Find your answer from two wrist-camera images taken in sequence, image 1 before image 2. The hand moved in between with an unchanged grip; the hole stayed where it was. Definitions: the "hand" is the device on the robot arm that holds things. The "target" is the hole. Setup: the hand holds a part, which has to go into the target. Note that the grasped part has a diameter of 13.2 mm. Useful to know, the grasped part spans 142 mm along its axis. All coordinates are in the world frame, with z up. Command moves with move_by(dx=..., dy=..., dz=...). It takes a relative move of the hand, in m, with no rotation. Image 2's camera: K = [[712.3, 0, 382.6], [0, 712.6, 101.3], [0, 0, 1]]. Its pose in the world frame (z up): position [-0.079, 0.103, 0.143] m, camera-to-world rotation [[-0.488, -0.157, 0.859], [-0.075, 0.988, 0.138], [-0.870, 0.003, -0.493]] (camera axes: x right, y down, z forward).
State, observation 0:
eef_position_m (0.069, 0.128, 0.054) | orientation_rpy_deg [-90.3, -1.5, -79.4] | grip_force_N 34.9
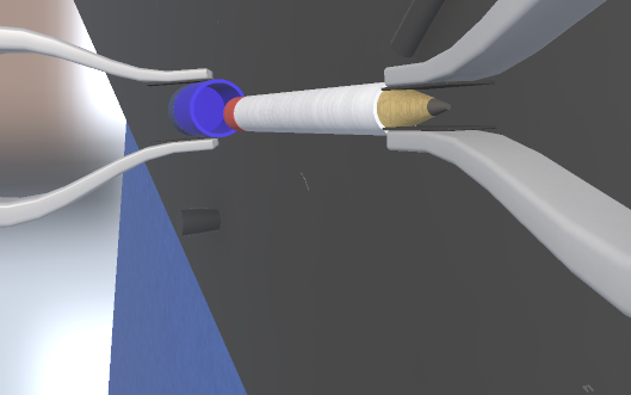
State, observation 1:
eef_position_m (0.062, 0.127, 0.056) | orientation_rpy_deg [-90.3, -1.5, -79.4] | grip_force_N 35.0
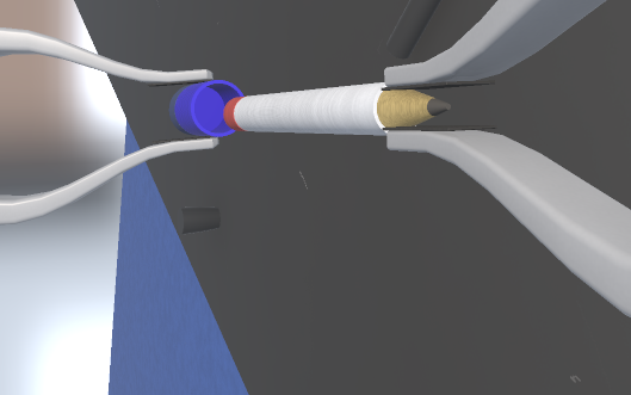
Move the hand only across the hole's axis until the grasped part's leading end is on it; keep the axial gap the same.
move_by(dx=0.001, dy=-0.003, dz=0.000)
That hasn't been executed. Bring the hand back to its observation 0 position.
move_by(dx=0.007, dy=0.001, dz=-0.002)
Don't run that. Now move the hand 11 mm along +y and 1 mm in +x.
move_by(dx=0.001, dy=0.011, dz=0.000)
